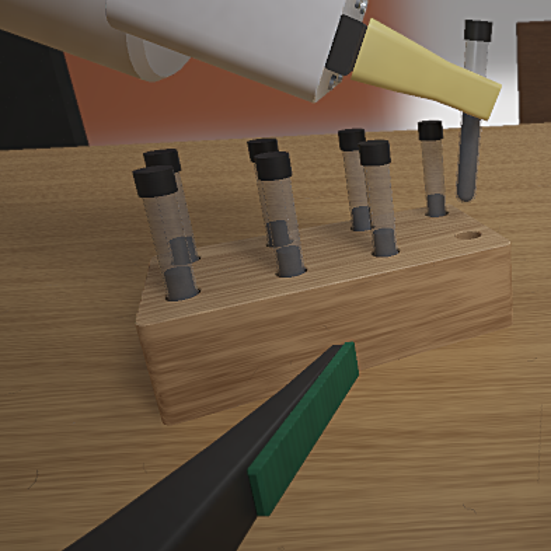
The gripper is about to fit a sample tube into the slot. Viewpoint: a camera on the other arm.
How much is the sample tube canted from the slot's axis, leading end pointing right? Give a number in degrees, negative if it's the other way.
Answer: -7
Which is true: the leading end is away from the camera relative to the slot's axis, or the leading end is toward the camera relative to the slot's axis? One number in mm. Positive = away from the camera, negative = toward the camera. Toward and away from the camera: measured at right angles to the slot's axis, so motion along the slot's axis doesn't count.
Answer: 18
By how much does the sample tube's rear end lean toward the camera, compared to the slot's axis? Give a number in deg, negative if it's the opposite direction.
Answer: 2
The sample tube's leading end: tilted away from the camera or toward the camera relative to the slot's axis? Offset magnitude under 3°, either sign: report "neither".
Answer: neither
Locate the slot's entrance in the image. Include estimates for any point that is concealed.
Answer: [467, 234]
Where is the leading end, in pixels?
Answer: [464, 203]
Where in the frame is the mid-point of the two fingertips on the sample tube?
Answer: [488, 99]
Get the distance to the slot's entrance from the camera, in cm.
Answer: 20.2 cm
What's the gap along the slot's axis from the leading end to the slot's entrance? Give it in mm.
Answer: 7 mm
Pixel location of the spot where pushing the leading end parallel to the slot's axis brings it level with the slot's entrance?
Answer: [465, 219]
